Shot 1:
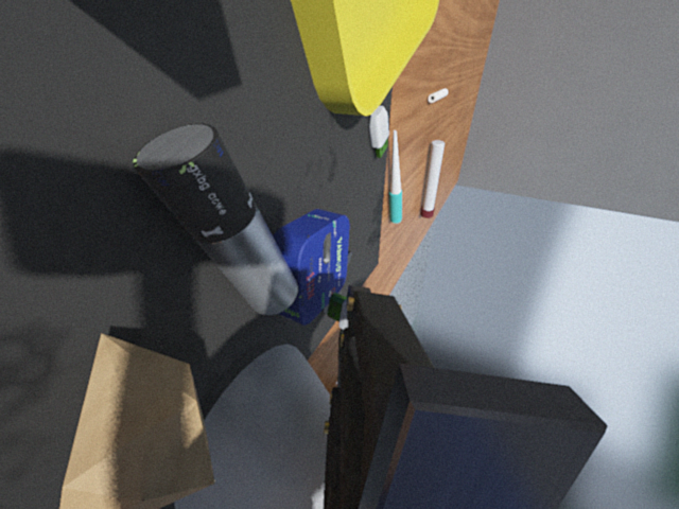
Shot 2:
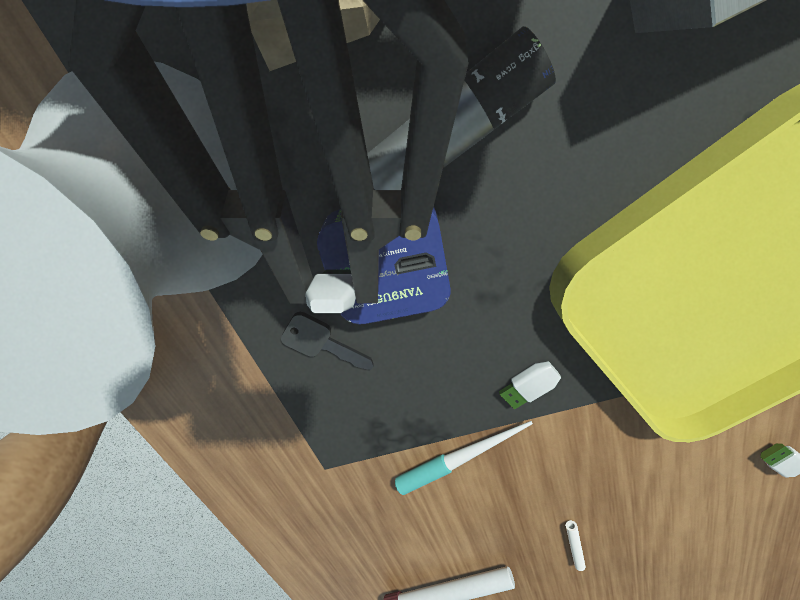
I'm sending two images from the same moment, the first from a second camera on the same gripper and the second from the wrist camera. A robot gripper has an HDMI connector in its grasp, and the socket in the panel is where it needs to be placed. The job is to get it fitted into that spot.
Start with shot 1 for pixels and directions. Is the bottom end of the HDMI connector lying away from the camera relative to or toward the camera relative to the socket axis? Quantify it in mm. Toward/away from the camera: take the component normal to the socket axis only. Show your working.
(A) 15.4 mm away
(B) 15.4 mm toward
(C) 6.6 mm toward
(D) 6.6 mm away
Shot 1: tip at (330, 305), socket at (327, 249)
Shot 2: tip at (339, 274), socket at (414, 262)
Let g be the gap along the axis, d the offset away from shot 1's camera, and s the offset downward in shot 1
s ≈ 25.9 mm
In shot 1 it looks 10.2 mm out along the axis: 0.9 g + 0.44 d - 0.05 s = 10.2
In shot 2 it looks 1.6 mm out along the axis: 0.42 g + 0.77 d - 0.48 s = 1.6
Solving: g = 5.3 mm, d = 15.4 mm
Final answer: A
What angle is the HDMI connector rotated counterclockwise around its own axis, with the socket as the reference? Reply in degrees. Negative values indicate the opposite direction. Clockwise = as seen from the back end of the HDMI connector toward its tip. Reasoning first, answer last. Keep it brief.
Across its tip, its midline runs from (328, 316) to (332, 293)
Matched to the socket, that would run from (330, 315) to (330, 294)
So it's rolled about 12° clockwise
Final answer: -12
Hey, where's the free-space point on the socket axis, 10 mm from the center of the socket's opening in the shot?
(344, 255)
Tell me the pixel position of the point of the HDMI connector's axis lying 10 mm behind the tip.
(346, 312)
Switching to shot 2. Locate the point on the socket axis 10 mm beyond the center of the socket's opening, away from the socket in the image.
(415, 273)
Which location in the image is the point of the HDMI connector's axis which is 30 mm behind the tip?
(327, 305)
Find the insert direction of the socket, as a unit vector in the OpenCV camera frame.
[-0.02, -0.52, 0.86]
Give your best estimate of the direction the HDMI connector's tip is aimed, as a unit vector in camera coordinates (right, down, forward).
[0.00, -0.43, 0.90]
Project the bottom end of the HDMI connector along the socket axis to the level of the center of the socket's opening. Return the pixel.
(340, 269)
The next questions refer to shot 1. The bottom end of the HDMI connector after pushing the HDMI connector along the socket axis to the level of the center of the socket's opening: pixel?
(322, 301)
